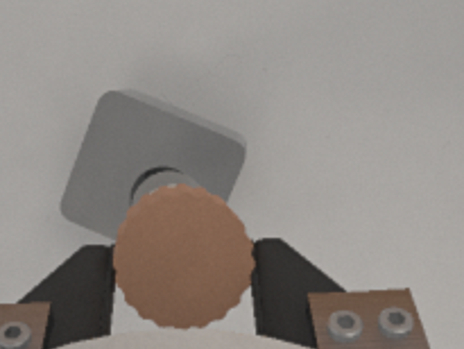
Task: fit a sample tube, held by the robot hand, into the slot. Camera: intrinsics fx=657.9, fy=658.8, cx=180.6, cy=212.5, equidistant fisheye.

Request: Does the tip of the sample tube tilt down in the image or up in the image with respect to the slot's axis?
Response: down

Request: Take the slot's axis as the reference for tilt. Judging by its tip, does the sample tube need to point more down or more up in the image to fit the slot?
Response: up

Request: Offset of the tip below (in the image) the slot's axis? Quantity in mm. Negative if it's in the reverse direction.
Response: -3.8

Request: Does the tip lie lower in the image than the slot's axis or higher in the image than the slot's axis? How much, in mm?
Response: 3.8 mm higher

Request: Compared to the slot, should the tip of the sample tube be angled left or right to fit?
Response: Right.

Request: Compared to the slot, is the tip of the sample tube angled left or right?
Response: Left.

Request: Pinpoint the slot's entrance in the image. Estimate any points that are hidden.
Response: (163, 200)

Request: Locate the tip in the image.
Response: (169, 208)

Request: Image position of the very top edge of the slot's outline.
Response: (163, 166)

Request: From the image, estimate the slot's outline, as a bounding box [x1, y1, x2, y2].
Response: [129, 166, 198, 234]

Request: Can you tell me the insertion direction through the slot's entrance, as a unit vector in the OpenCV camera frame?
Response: [0.11, -0.20, 0.97]

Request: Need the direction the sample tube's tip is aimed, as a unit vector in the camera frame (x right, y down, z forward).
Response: [-0.06, -0.17, 0.98]

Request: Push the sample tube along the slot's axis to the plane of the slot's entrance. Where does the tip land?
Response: (181, 189)

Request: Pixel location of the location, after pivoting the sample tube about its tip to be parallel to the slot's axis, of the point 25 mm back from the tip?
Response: (156, 228)
